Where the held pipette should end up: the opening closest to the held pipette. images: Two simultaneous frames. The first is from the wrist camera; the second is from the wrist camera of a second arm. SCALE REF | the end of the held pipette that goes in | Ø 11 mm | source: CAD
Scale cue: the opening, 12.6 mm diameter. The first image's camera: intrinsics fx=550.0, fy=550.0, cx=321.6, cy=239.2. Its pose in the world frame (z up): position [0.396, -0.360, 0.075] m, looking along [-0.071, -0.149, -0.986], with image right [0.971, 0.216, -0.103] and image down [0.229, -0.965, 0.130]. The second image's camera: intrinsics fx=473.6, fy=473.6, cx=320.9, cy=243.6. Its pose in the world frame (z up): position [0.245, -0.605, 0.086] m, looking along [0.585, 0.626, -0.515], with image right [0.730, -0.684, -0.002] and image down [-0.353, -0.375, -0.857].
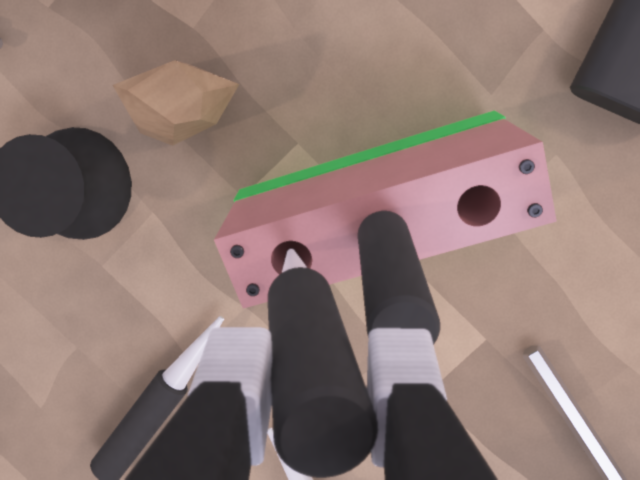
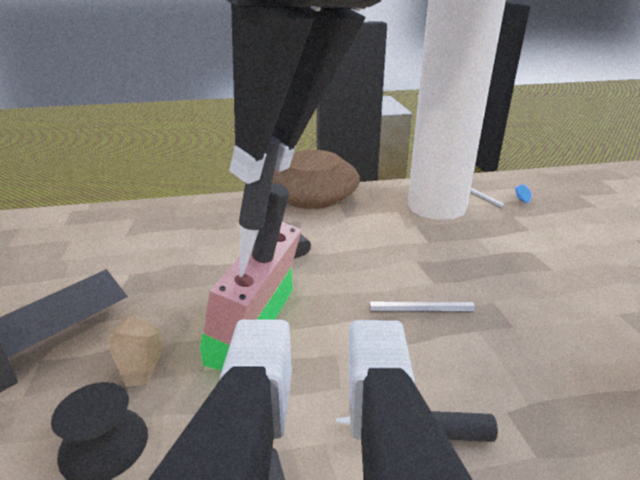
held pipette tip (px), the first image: [291, 252]
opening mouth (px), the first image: [291, 259]
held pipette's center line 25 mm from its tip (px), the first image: [296, 281]
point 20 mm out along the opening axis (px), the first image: [285, 290]
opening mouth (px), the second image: [244, 280]
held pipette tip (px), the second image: [240, 275]
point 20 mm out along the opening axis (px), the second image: [249, 255]
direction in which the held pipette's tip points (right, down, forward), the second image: [-0.23, 0.88, 0.42]
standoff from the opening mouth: 1.7 mm
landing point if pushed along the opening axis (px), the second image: [240, 277]
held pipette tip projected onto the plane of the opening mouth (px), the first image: [291, 250]

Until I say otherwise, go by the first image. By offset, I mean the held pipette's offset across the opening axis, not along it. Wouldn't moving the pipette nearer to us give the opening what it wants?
No

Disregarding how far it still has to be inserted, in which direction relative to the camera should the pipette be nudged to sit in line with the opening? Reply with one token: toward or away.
away

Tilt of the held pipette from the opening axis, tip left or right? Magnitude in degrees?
6° left

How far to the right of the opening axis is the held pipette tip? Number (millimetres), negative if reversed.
-0.6

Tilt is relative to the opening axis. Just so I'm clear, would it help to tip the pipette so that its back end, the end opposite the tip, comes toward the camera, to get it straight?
No
